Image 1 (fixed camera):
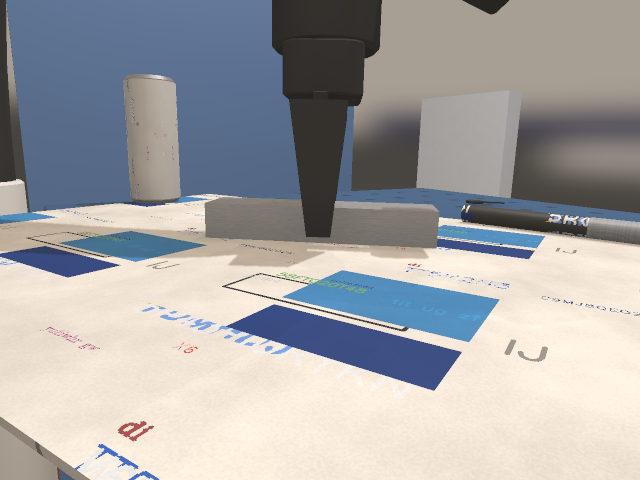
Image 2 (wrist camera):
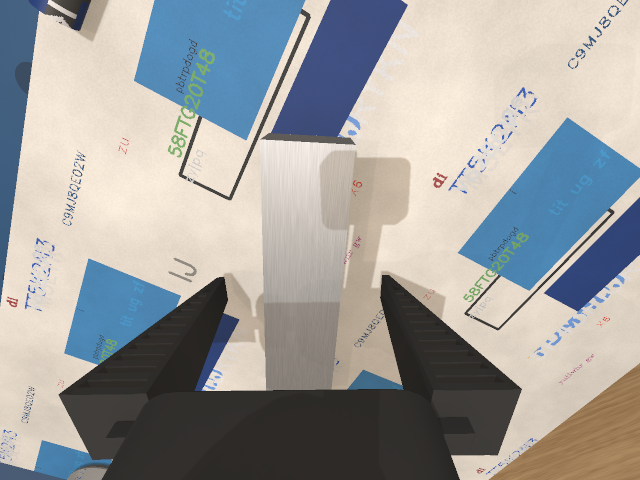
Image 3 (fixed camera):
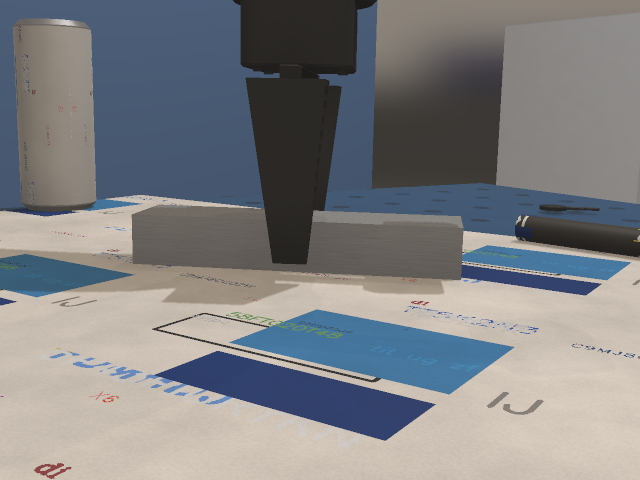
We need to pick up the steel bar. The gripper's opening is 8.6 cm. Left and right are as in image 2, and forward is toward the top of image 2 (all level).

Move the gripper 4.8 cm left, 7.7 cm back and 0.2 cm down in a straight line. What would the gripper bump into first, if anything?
The steel bar
